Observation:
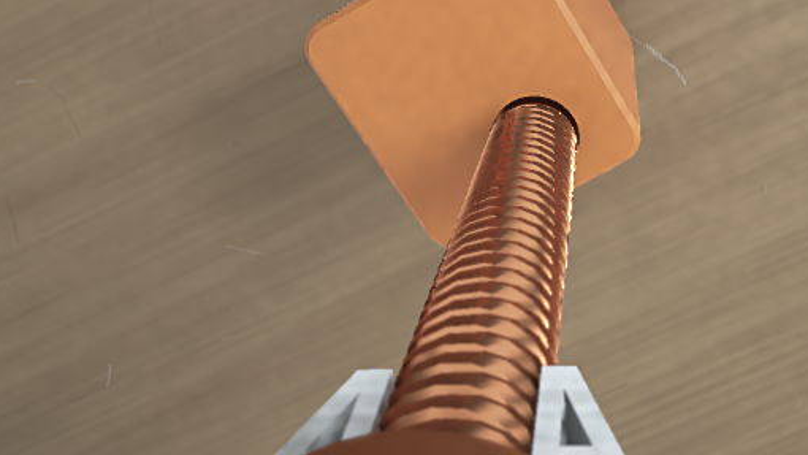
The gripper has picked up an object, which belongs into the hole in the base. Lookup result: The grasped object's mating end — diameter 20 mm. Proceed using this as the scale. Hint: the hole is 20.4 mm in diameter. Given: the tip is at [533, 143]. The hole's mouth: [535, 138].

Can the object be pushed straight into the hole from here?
Yes. It's lined up and straight, so guide it straight in.
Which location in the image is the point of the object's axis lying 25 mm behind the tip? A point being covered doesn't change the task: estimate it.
[521, 194]
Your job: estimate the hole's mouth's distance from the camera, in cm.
18.0 cm
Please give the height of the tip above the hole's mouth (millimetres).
3.2
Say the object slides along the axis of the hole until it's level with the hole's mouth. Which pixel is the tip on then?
[535, 138]
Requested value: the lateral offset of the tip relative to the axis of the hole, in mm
0.2
